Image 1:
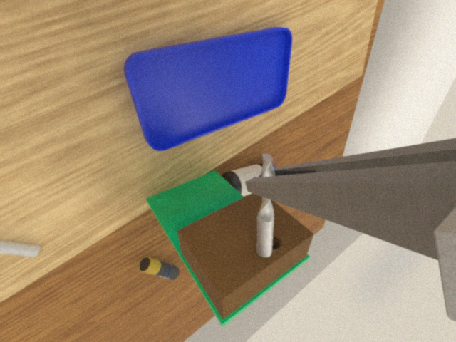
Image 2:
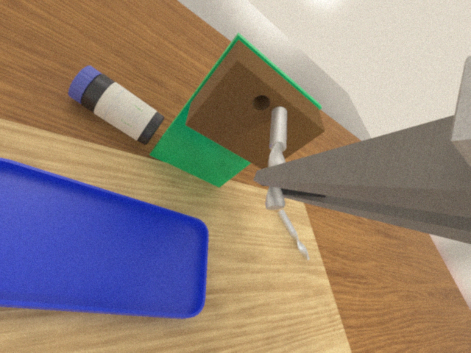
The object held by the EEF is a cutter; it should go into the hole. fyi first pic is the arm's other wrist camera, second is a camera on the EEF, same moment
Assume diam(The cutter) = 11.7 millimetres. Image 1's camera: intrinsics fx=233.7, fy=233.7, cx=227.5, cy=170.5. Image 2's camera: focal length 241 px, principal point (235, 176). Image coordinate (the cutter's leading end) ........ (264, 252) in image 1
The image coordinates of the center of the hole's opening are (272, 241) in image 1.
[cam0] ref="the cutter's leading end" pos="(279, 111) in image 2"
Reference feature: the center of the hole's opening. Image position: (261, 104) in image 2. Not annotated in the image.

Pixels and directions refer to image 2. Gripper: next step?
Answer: Tilt the cutter's rear end 6 degrees right and 4 degrees closer to the camera, pivoting on its leading end. Move the cutter 13.3 mm left and 7.3 mm closer to the camera. Then guide it straight in.
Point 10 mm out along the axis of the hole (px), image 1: (273, 233)
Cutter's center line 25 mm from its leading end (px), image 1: (265, 228)
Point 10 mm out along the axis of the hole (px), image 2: (261, 111)
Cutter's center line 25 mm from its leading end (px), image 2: (278, 135)
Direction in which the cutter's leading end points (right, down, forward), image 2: [0.13, -0.82, 0.55]
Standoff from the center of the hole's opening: 2.9 mm
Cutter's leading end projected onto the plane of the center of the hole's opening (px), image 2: (279, 109)
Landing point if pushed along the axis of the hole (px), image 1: (264, 254)
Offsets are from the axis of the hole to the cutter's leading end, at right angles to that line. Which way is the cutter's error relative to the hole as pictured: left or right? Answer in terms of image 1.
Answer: Left
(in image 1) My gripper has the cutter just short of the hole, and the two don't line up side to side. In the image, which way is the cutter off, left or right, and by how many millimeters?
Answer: Left, 4.8 mm
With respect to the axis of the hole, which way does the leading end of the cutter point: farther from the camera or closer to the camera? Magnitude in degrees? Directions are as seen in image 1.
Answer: 6 degrees closer
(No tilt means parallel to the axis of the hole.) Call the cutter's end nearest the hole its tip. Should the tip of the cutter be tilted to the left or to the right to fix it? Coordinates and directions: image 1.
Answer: The tip should be tilted to the left.
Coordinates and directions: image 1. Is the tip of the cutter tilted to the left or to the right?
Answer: The tip is tilted to the right.
